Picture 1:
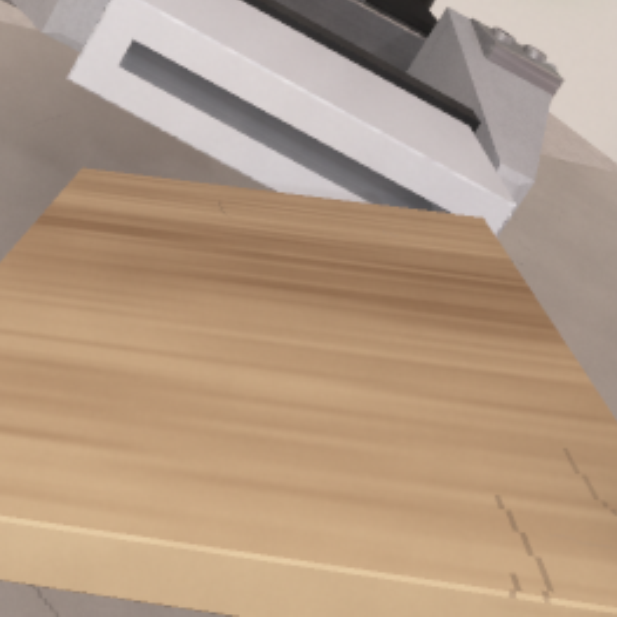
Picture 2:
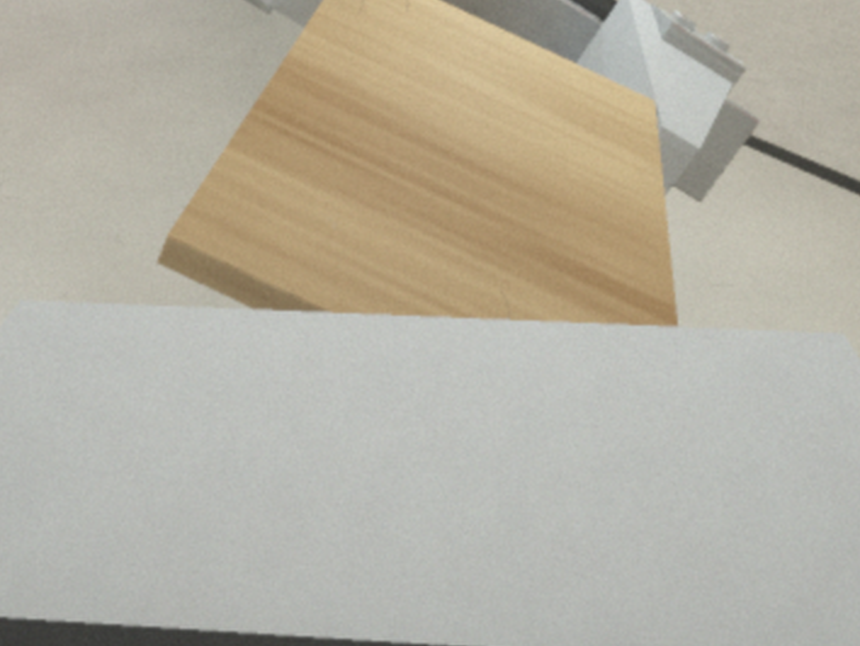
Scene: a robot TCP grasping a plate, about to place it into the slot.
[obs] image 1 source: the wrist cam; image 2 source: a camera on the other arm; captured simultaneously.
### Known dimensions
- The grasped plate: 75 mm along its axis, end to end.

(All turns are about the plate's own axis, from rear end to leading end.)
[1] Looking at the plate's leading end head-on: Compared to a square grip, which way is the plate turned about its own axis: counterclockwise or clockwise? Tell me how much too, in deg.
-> 8 deg counterclockwise

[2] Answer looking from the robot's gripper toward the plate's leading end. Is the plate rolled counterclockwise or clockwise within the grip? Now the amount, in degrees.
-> 8 deg clockwise

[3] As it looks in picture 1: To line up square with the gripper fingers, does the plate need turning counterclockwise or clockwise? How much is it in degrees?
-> 8 deg counterclockwise

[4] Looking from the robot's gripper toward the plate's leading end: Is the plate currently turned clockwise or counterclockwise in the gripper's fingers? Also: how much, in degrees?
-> 8 deg clockwise
